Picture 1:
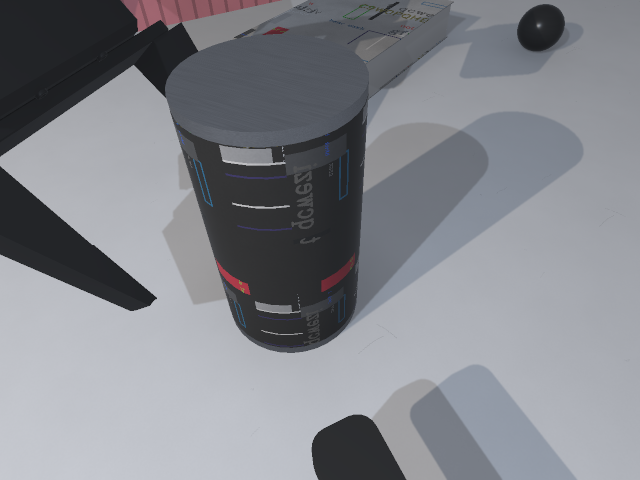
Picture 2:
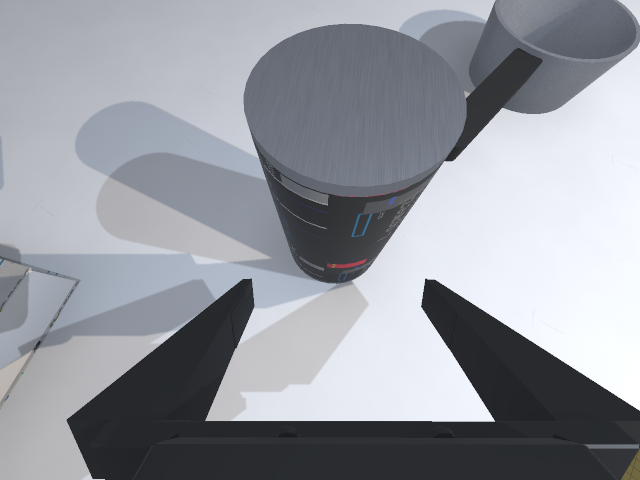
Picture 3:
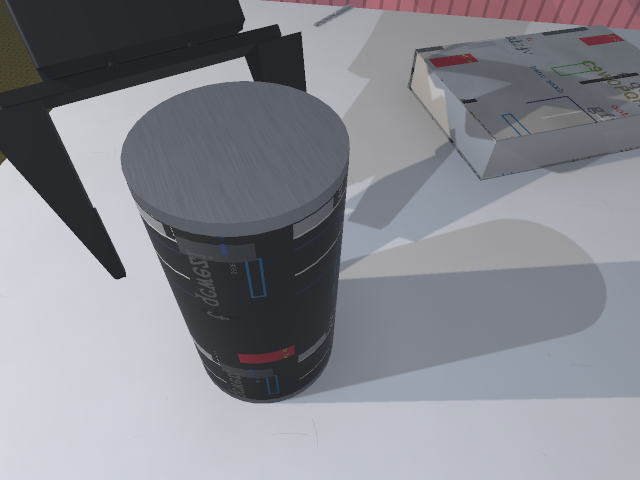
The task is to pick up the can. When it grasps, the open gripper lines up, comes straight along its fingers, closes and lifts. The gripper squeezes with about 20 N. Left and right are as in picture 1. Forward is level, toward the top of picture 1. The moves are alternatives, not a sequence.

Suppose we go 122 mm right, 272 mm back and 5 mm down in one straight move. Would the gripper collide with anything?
Yes.

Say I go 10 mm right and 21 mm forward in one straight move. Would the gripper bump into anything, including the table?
No.

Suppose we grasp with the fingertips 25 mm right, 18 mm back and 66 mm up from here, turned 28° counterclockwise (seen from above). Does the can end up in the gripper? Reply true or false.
true

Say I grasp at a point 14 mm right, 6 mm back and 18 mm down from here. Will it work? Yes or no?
No

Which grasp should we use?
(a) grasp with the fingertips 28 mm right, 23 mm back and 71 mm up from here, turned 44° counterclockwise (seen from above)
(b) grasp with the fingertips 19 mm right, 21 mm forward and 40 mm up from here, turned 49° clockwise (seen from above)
(a)

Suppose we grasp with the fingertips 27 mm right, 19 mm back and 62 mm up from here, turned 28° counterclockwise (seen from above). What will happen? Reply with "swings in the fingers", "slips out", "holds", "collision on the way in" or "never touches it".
holds

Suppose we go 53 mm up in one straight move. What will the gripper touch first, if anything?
Nothing
